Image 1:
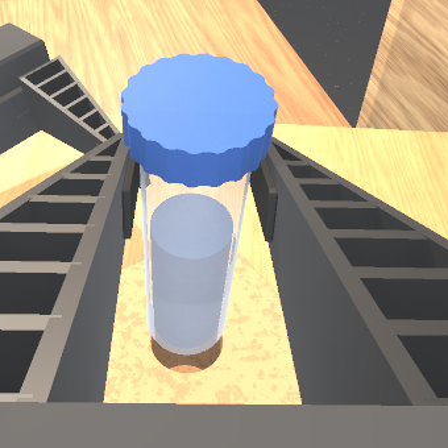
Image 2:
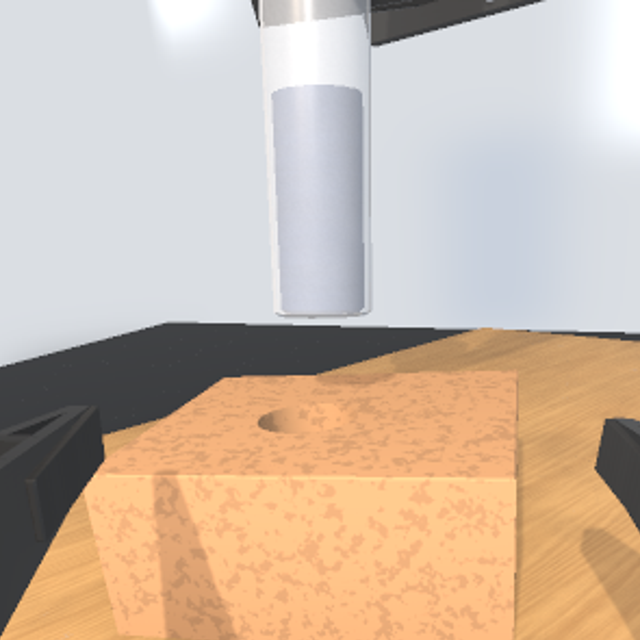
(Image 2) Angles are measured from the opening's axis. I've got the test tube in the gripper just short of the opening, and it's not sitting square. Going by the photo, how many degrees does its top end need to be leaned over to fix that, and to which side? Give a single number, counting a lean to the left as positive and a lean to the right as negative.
4°
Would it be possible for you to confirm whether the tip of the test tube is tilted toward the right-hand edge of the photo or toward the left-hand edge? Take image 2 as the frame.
It is tilted toward the left-hand edge.
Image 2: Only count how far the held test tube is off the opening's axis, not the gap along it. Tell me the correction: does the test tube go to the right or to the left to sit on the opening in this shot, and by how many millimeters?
To the left, 7.6 millimeters
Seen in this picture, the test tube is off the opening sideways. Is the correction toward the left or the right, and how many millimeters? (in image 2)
Toward the left, 7.6 mm
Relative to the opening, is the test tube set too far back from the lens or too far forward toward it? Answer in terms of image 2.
Too far back from the lens, 6.0 mm.
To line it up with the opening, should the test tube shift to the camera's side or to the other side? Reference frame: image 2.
the camera's side
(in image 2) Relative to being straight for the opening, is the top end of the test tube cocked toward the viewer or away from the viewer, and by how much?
Away from the viewer, 4°
